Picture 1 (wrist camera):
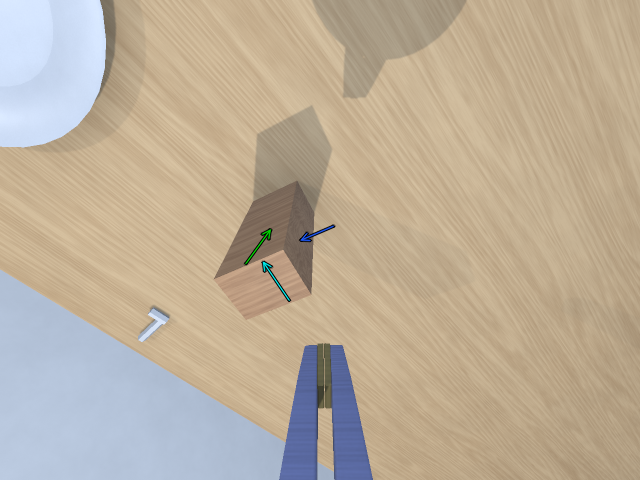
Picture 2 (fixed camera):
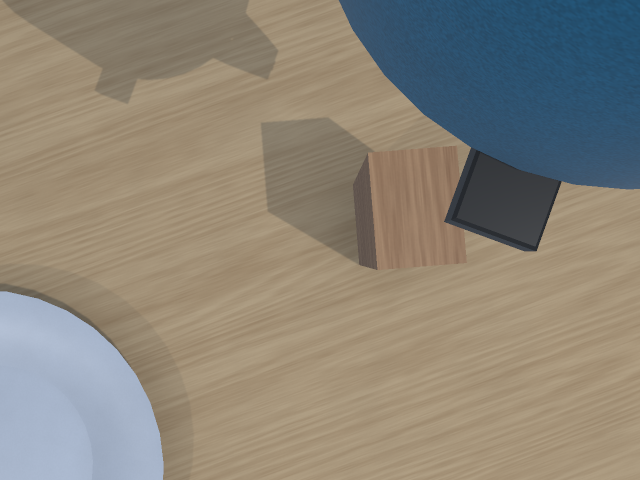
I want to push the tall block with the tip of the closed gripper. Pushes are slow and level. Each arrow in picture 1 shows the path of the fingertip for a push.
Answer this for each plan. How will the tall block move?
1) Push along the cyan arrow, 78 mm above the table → It starts to tip over.
